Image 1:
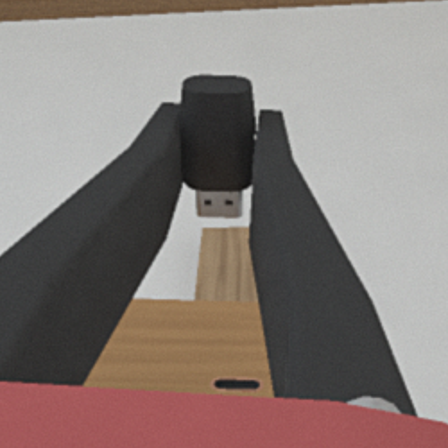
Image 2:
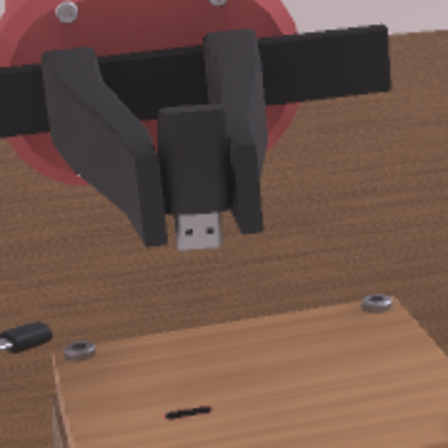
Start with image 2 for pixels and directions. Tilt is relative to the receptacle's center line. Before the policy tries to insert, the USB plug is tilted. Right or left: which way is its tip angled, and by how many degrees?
Left, 2 degrees
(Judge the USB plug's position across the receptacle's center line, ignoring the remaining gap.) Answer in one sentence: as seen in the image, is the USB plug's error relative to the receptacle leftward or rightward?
Its error is rightward.
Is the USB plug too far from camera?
No
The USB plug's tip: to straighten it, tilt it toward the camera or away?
Away, by 5°.
